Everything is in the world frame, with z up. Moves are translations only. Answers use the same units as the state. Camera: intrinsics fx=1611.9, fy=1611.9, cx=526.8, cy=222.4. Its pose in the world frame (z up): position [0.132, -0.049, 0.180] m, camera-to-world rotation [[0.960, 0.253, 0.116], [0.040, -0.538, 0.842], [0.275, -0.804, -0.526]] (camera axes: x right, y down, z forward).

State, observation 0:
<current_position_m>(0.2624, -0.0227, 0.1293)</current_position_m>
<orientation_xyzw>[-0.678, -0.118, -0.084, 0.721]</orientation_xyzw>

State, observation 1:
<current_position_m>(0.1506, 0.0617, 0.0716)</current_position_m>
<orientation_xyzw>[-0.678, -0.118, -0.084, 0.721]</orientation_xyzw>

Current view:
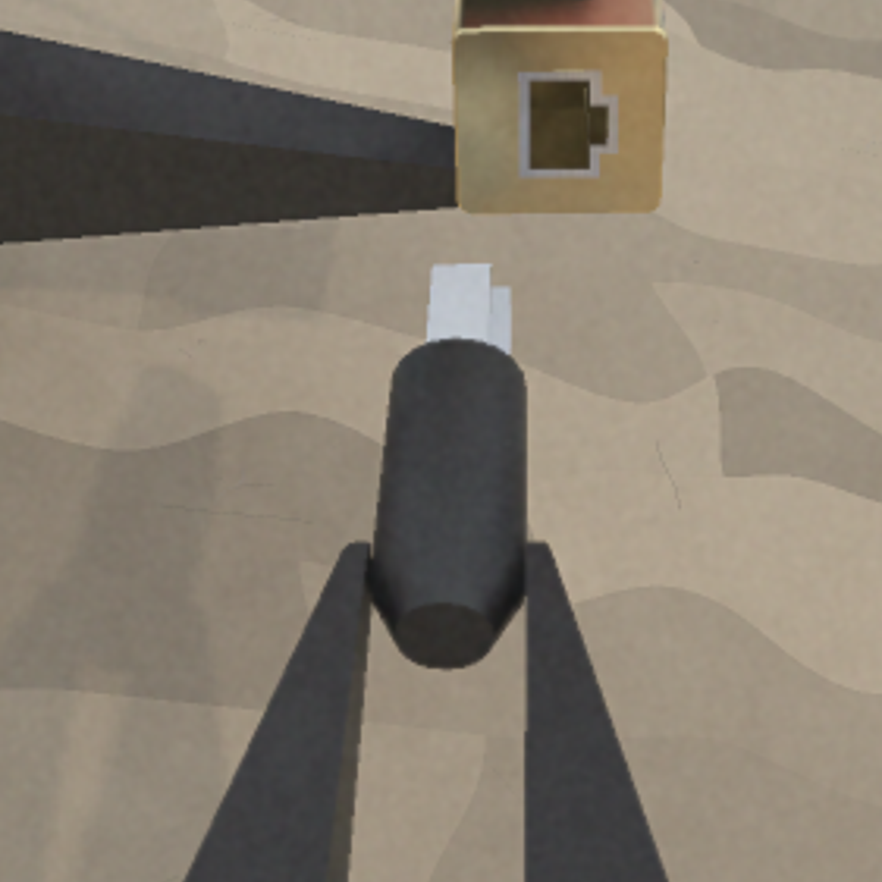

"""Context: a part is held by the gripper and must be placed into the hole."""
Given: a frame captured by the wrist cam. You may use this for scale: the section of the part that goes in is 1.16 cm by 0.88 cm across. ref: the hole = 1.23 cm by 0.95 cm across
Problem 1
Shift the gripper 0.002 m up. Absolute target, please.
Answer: (0.1506, 0.0617, 0.0736)

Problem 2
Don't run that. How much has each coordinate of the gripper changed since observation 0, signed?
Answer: (-0.1118, 0.0844, -0.0577)

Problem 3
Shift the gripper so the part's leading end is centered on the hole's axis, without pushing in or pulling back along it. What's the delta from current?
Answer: (0.0068, 0.0002, 0.0170)

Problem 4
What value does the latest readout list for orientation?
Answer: [-0.678, -0.118, -0.084, 0.721]
